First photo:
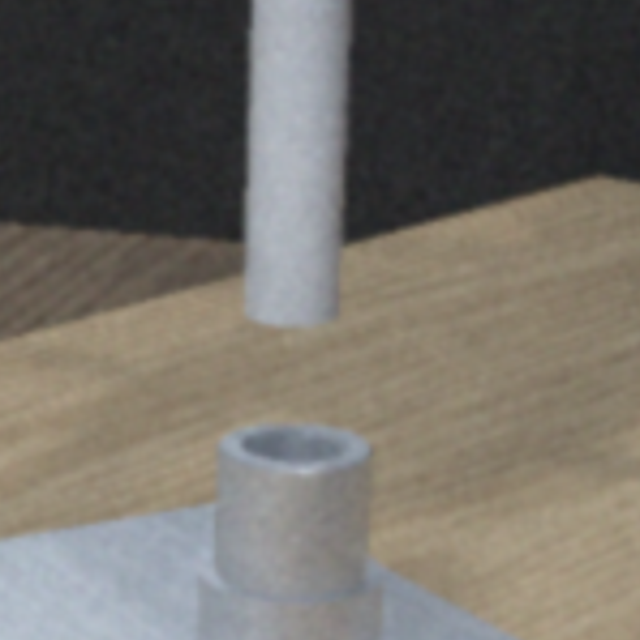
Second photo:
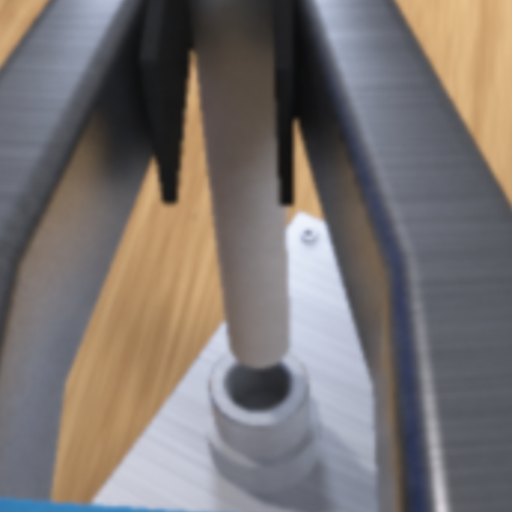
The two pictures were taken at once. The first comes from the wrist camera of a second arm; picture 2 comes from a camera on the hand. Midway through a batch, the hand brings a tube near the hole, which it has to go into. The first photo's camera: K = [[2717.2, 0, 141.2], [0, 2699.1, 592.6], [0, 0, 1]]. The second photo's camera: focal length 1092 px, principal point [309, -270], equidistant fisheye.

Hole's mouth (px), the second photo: [258, 383]
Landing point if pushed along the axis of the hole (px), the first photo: [287, 445]

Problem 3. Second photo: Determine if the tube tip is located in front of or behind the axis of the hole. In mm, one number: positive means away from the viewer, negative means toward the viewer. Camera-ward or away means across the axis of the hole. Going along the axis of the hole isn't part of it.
0.5
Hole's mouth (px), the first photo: [295, 445]
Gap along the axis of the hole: 15.9 mm
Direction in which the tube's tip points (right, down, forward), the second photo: [0.00, 0.87, 0.50]
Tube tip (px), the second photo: [259, 341]
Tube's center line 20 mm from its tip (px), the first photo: [297, 142]
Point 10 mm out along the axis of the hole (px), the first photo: [298, 363]
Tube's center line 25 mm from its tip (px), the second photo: [253, 266]
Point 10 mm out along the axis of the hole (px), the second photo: [256, 359]
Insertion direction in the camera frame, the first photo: [-0.01, 0.93, 0.36]
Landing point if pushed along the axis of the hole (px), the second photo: [262, 380]
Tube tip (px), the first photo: [291, 314]
